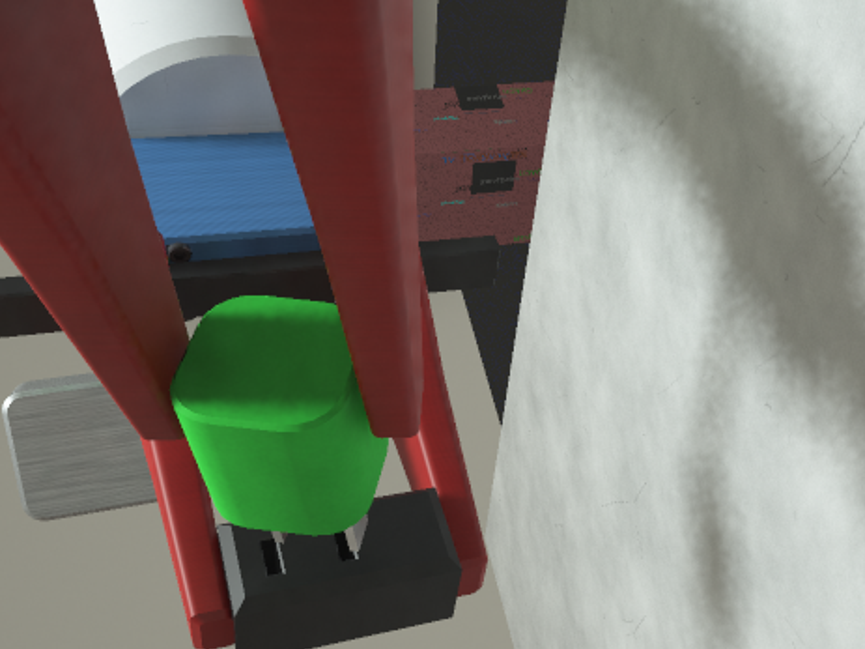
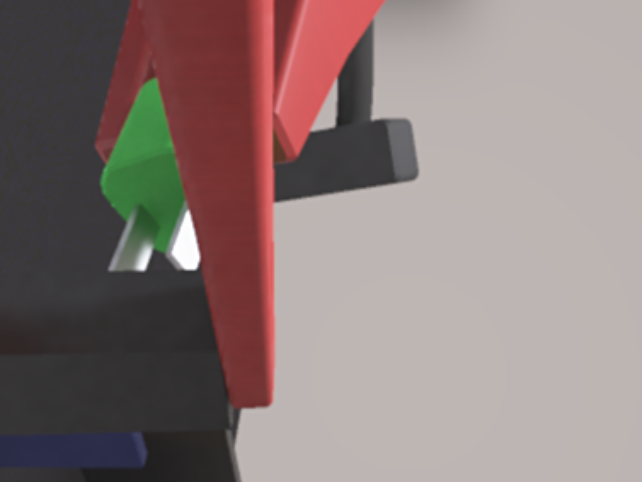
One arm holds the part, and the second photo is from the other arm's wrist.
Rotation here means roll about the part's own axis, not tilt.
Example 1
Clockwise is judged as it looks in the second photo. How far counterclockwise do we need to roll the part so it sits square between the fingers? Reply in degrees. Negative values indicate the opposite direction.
-9
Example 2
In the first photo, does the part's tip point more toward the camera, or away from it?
away
